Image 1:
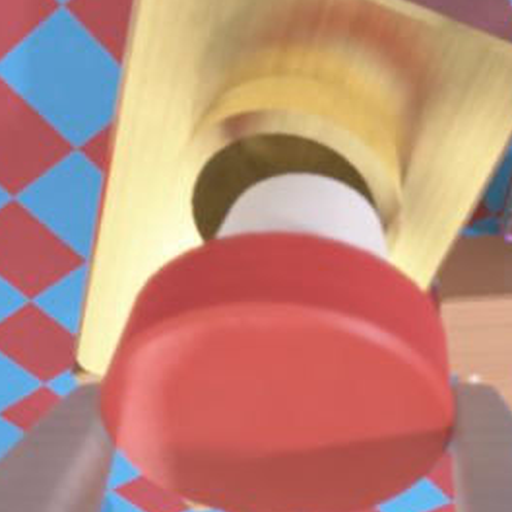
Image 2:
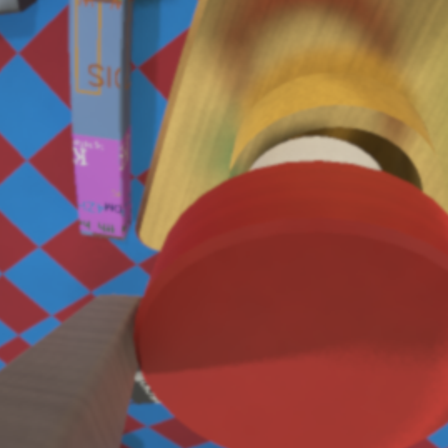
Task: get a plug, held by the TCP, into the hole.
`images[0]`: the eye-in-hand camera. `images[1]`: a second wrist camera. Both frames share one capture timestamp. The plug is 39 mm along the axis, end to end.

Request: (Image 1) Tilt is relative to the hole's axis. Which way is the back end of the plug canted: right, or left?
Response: It's canted right.
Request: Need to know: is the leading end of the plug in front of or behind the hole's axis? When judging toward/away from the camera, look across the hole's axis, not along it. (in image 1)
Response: behind
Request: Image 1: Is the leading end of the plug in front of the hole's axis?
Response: no
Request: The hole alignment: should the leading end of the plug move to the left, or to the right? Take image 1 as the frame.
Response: left
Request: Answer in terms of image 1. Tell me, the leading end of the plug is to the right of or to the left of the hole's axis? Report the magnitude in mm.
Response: 4.2 mm right
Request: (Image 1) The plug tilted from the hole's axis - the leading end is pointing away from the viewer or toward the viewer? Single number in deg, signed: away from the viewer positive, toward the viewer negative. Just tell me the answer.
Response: -4
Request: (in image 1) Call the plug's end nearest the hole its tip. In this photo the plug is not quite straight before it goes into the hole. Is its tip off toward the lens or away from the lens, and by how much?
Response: Toward the lens, 4°
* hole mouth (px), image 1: (284, 217)
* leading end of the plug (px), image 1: (304, 238)
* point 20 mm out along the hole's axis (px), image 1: (265, 291)
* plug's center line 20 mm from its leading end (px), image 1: (293, 324)
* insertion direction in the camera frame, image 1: [0.02, -0.57, 0.82]
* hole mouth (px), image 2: (336, 204)
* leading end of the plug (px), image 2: (315, 205)
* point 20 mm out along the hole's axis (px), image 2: (342, 280)
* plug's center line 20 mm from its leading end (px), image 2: (315, 277)
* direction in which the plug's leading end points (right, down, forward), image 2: [0.01, -0.43, 0.90]
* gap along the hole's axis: 3.2 mm
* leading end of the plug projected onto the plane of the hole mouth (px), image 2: (315, 194)
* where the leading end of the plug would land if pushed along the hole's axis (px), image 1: (306, 228)
